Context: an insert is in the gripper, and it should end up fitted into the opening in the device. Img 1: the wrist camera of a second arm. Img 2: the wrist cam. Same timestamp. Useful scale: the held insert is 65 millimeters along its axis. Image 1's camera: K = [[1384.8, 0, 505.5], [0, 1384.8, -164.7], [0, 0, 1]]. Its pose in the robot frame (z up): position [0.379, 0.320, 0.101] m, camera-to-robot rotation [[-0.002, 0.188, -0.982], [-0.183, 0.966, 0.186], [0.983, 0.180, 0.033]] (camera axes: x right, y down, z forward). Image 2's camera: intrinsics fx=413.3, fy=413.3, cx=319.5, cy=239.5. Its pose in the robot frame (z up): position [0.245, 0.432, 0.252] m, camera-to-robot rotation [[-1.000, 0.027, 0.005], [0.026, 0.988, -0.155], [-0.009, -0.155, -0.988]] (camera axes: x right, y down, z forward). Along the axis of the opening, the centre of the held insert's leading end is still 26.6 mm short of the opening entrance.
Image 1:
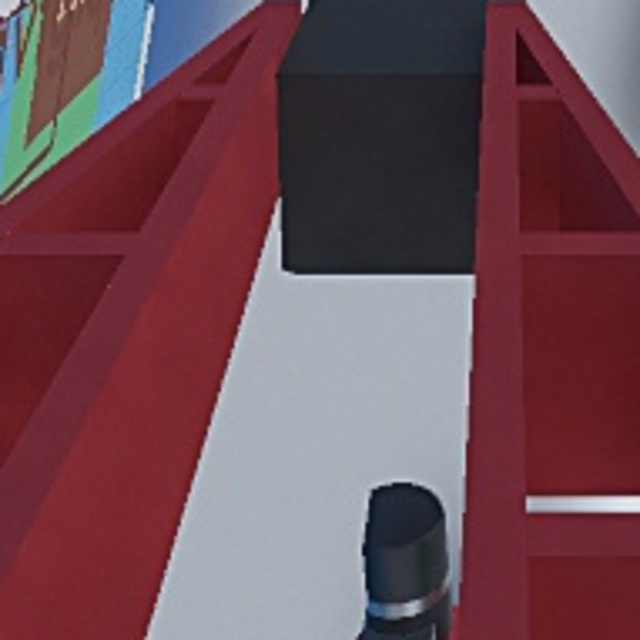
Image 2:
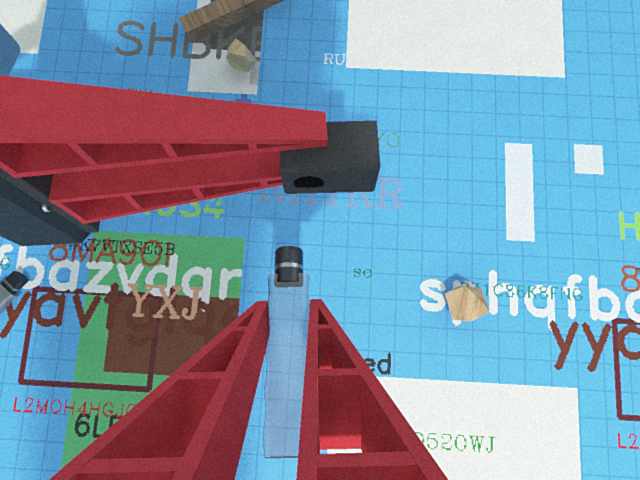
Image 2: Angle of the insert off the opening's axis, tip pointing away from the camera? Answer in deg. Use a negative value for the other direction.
4

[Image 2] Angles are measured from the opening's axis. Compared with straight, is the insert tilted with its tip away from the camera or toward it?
It's tilted with its tip away from the camera.

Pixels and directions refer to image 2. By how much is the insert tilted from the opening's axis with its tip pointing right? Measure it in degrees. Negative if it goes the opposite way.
0

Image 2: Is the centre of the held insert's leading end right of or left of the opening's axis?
Left

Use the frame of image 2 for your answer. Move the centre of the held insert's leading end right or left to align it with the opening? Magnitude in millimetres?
7.4 mm right
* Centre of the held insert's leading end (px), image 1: (394, 513)
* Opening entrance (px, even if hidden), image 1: (390, 230)
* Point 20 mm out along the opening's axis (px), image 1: (393, 409)
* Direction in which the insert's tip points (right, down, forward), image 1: [-0.07, -0.98, -0.19]
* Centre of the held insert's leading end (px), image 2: (289, 250)
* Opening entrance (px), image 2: (308, 183)
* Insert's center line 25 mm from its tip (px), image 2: (288, 321)
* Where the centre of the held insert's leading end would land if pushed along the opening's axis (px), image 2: (289, 183)
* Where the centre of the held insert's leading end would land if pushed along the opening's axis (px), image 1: (390, 266)

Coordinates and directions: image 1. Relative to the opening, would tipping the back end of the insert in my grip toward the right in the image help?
No

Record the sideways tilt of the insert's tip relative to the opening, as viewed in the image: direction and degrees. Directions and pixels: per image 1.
Left, 4°

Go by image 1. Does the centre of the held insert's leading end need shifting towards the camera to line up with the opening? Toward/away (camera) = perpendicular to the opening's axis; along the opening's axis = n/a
No

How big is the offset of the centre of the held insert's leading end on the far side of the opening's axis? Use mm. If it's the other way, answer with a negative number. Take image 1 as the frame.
-7.4
